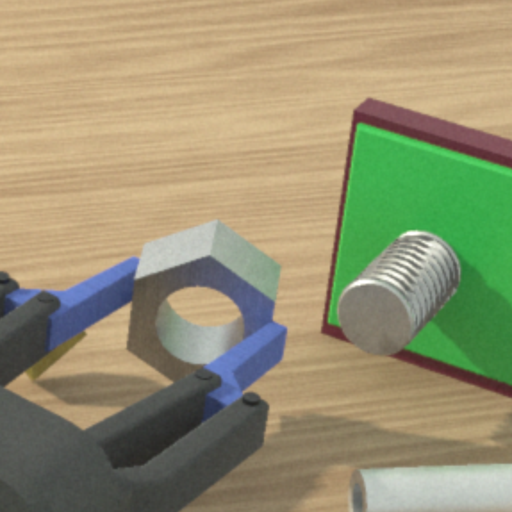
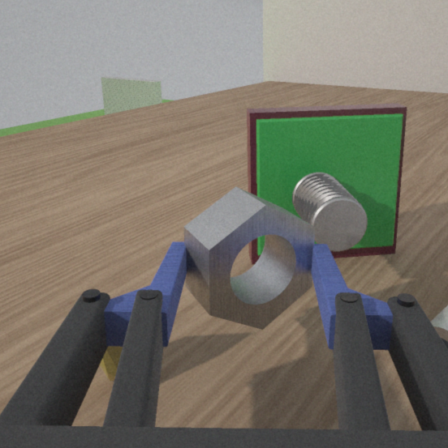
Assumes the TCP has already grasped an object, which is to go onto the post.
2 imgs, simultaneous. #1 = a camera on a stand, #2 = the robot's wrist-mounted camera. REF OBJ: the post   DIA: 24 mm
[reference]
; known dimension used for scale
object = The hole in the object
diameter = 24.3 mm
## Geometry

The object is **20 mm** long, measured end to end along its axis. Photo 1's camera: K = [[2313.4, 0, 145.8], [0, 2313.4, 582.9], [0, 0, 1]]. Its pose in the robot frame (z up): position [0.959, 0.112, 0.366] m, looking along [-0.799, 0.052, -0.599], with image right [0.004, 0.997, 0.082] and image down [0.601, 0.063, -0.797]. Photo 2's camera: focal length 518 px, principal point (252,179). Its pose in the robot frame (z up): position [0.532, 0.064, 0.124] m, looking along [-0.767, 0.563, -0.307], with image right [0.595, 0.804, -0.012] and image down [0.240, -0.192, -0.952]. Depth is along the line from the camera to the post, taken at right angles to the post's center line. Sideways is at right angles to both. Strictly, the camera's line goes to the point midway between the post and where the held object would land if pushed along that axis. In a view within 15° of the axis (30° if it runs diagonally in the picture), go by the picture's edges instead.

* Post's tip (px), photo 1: (374,319)
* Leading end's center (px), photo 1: (207,288)
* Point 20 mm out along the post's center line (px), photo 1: (344,349)
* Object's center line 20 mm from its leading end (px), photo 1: (199,325)
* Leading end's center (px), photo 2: (235,245)
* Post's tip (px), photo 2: (339,225)
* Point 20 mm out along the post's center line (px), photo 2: (356,247)
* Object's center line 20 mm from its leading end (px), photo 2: (263,269)
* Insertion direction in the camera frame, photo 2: [-0.14, -0.30, 0.94]
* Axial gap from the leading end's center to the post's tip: 17.6 mm
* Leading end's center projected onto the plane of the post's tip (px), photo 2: (230,226)
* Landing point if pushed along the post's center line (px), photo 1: (236,263)
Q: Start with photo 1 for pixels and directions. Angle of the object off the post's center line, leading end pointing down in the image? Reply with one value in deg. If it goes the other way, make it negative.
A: -18
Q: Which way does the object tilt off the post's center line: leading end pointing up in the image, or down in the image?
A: Up
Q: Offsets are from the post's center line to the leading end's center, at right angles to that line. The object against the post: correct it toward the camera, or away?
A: toward the camera
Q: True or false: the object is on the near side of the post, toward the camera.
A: False
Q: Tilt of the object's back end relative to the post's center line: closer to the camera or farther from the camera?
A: Closer
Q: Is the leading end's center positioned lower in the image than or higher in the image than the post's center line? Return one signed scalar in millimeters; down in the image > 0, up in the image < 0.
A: -38.1
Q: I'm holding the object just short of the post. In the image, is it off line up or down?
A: up
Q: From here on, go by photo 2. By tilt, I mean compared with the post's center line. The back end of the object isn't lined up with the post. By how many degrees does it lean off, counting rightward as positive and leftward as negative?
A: +19°
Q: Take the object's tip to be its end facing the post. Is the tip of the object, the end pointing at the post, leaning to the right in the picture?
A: No
